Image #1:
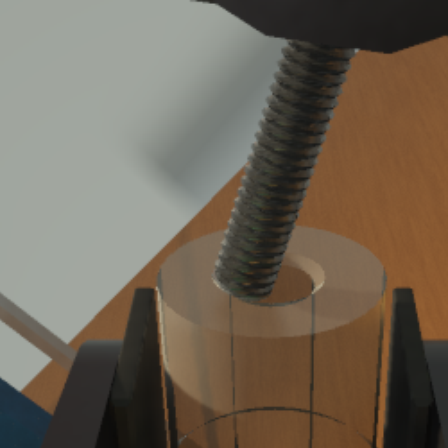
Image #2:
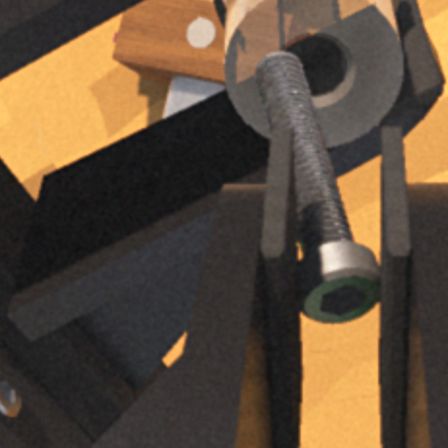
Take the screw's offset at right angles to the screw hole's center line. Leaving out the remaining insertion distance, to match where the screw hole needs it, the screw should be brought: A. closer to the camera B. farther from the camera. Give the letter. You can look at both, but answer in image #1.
B
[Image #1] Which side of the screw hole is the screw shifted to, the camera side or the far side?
The camera side, 2 mm.
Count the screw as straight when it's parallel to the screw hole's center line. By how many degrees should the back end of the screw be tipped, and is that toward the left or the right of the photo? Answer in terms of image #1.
18°, toward the left.
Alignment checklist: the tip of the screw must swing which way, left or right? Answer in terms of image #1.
right
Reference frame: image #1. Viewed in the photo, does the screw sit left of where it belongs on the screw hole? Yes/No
Yes
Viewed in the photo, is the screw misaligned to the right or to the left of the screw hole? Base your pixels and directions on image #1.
Left
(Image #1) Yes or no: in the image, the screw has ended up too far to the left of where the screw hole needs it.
Yes
